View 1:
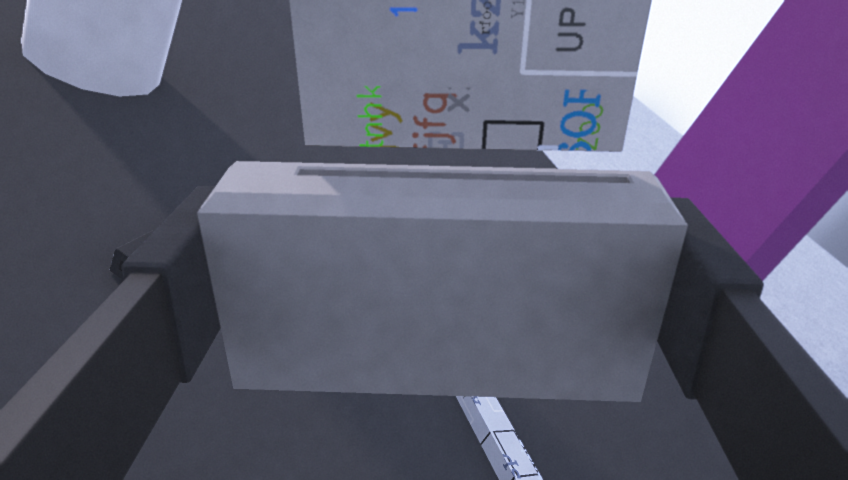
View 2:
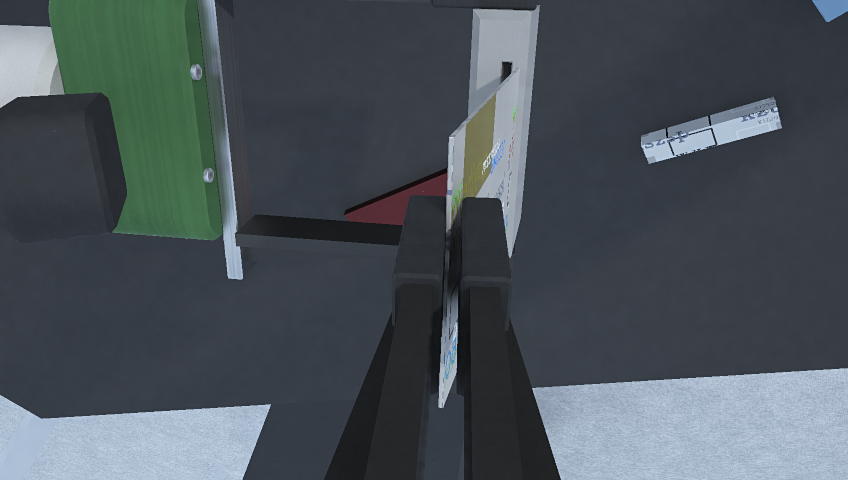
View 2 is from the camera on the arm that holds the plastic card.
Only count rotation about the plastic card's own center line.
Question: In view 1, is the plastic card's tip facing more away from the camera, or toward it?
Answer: away
